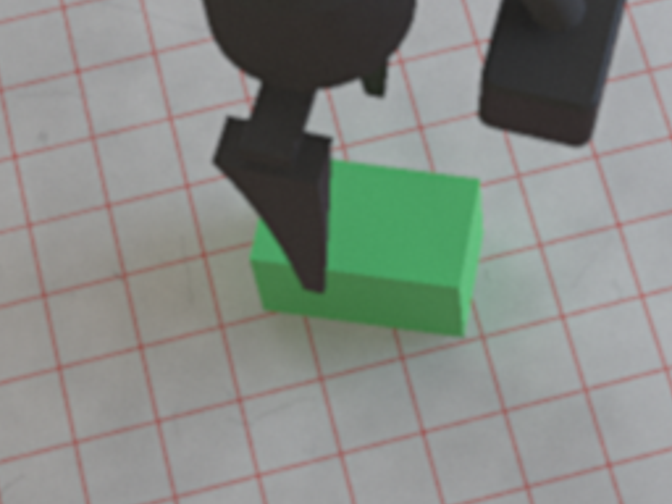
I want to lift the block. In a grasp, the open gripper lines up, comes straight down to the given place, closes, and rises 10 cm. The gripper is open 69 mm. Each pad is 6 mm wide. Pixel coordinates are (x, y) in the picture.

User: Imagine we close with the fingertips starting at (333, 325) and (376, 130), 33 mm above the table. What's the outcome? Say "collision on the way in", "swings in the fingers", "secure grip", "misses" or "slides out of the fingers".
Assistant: secure grip
